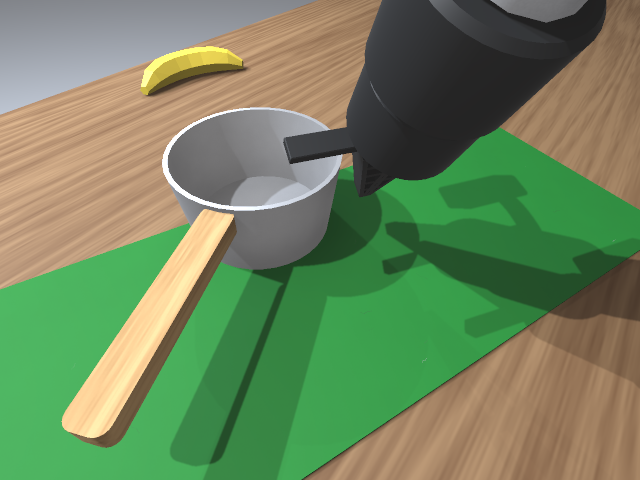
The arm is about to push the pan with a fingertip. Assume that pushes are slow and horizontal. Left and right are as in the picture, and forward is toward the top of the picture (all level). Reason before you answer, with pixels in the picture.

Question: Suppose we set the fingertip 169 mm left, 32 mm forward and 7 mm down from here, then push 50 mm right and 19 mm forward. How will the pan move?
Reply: Center of mass: (255, 200)
Path: (150, 166) to (217, 154)
Looking along the push, its line passes 49 mm left of the center of mass.
Pushing on the left turns it clockwise.
Answer: It slides, and turns clockwise by about 20° (seen from above).
